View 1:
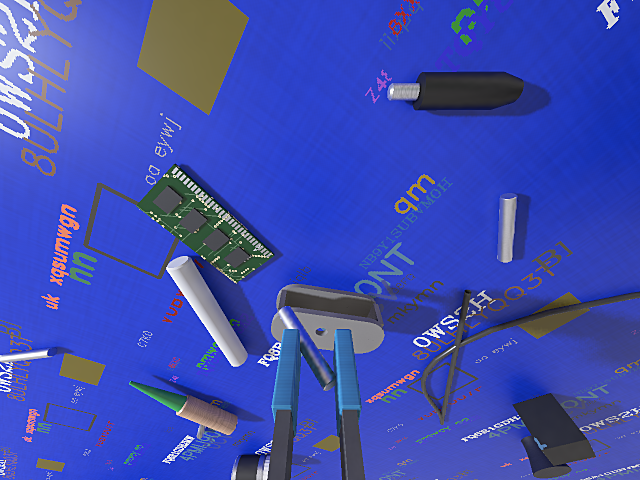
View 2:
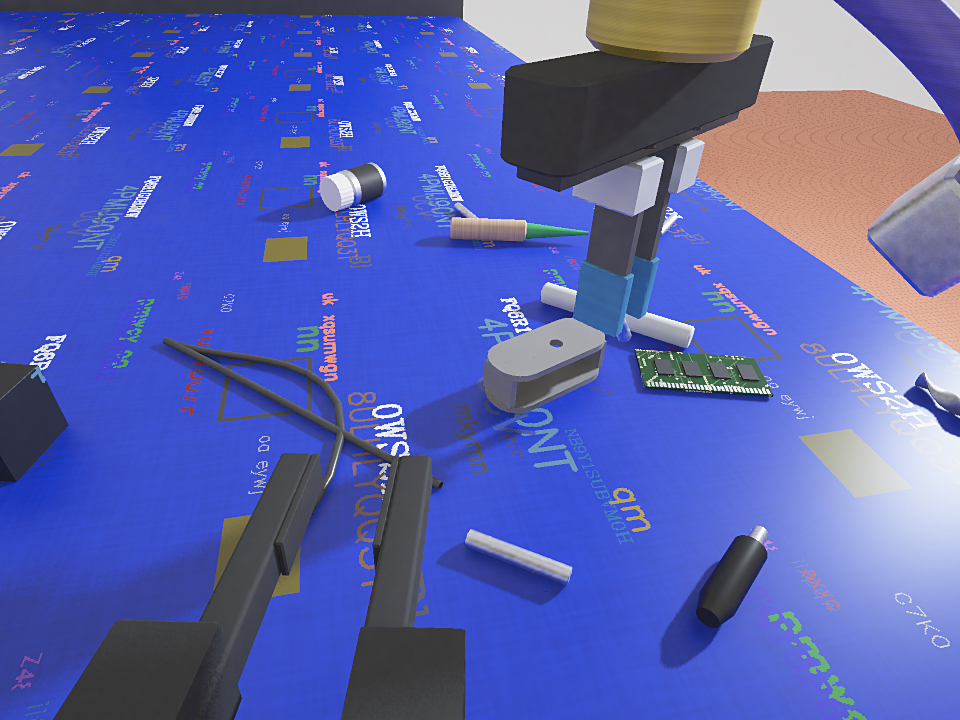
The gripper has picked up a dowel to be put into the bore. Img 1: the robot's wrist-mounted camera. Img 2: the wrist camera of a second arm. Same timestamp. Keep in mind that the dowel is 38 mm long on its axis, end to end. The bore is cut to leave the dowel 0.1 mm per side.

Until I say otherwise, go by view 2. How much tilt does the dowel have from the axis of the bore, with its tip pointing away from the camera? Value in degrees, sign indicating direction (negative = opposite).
27
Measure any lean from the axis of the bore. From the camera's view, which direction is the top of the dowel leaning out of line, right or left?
Left
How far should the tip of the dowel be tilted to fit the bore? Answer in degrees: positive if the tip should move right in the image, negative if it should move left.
-20°
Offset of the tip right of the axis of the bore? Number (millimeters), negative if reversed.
30.5
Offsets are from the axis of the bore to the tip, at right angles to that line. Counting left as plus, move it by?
30.5 mm
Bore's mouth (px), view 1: [321, 331]
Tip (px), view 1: [284, 310]
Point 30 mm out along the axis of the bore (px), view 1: [322, 389]
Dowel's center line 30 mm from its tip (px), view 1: [319, 365]
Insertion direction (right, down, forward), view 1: [0.00, -0.51, 0.86]
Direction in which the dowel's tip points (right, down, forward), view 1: [-0.54, -0.51, 0.67]
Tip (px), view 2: [624, 336]
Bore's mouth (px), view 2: [556, 343]
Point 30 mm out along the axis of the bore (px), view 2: [564, 288]
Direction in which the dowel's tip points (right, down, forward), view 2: [0.41, 0.49, 0.77]
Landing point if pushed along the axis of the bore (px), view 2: [621, 350]
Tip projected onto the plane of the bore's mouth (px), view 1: [286, 298]
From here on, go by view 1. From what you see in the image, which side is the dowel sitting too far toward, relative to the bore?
The left
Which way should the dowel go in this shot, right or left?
It should go right.
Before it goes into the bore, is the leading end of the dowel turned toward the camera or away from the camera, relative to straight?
toward
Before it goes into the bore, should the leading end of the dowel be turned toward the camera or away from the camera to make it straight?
away
